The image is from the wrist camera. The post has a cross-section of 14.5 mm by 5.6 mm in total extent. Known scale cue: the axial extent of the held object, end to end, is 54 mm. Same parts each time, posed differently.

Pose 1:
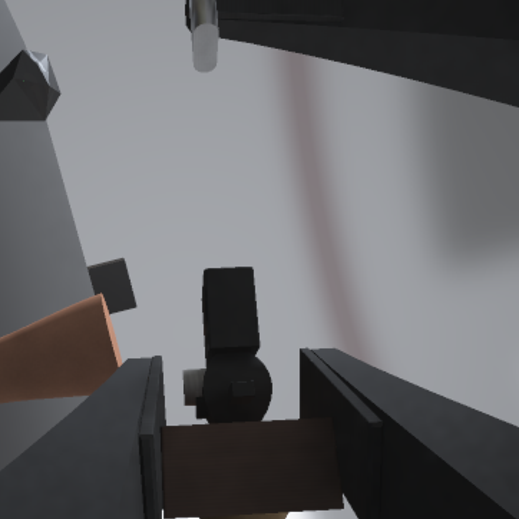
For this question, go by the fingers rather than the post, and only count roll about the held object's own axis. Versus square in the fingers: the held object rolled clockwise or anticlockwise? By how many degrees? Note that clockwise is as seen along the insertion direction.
0 deg
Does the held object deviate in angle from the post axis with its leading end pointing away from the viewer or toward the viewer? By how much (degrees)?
0 deg
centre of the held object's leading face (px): (225, 283)
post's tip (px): (205, 49)

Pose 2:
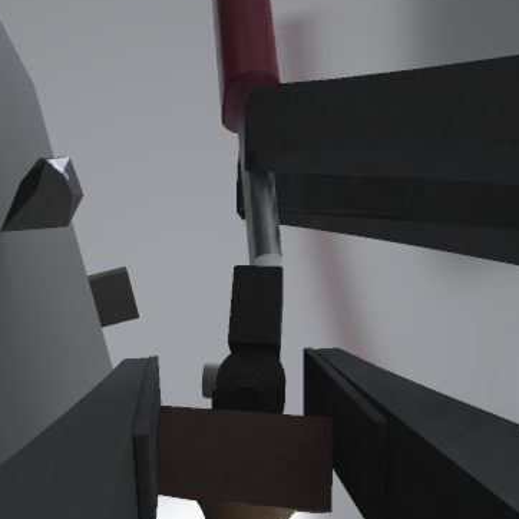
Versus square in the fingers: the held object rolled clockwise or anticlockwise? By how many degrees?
9 deg anticlockwise
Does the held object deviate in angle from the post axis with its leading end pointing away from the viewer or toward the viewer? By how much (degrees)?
4 deg away
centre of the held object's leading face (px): (260, 284)
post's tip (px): (265, 267)

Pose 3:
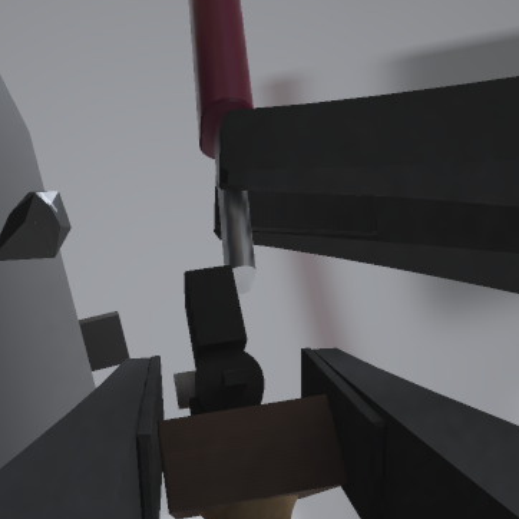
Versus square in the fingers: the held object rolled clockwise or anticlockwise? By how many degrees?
0 deg
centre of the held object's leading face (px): (206, 287)
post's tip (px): (240, 281)

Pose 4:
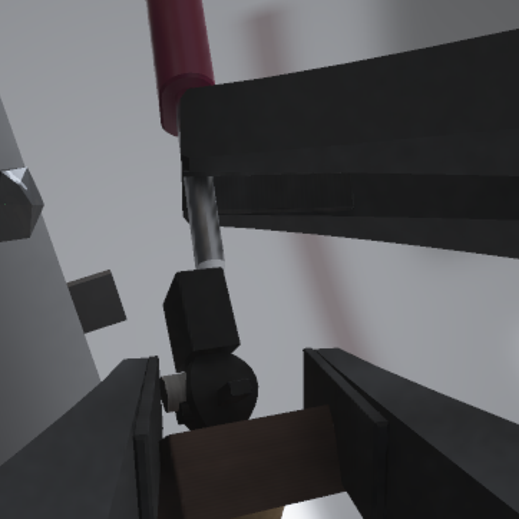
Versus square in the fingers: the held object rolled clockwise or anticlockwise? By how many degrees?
11 deg clockwise
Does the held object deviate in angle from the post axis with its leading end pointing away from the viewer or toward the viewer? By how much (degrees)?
1 deg toward
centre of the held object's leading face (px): (190, 286)
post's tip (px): (210, 273)

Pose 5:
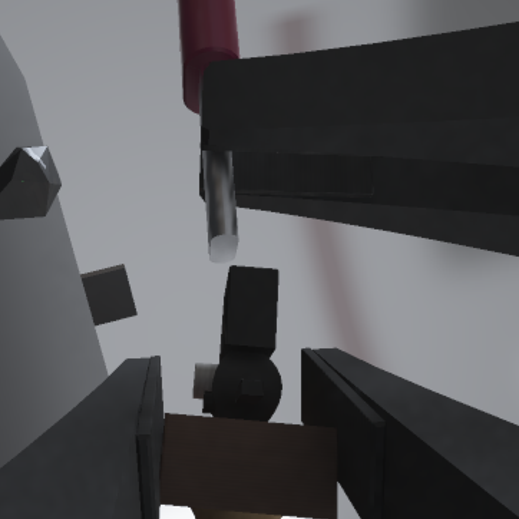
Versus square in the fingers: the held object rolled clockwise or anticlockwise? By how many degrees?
0 deg
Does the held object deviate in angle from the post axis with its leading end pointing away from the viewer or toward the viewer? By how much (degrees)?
1 deg away
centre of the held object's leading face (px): (249, 283)
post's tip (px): (223, 249)

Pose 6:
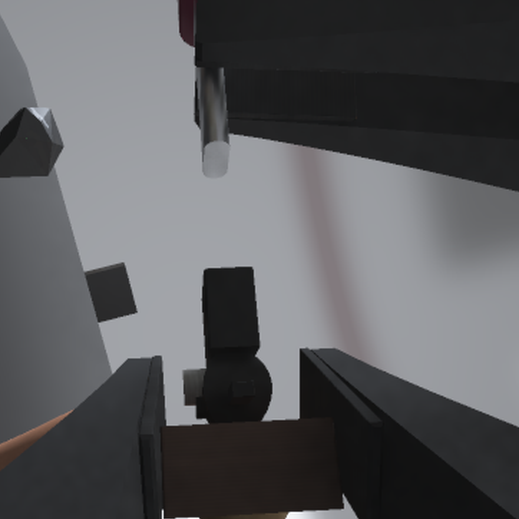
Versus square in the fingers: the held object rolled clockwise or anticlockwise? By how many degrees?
0 deg
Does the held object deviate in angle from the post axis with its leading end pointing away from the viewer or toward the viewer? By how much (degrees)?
0 deg
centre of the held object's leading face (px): (225, 283)
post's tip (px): (216, 160)

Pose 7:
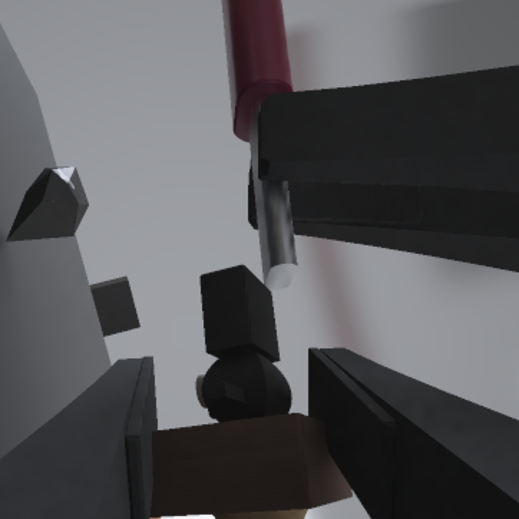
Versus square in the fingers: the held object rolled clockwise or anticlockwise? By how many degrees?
25 deg anticlockwise
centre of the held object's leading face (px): (237, 283)
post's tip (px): (280, 277)

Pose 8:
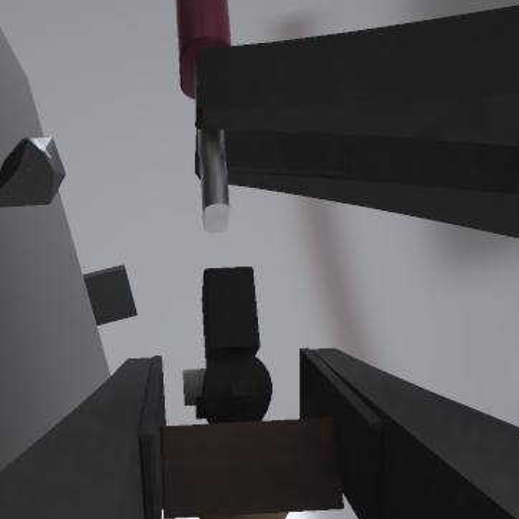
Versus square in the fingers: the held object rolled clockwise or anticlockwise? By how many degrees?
0 deg
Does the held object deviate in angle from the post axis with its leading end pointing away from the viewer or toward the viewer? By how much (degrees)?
0 deg
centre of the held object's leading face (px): (225, 283)
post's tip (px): (216, 219)
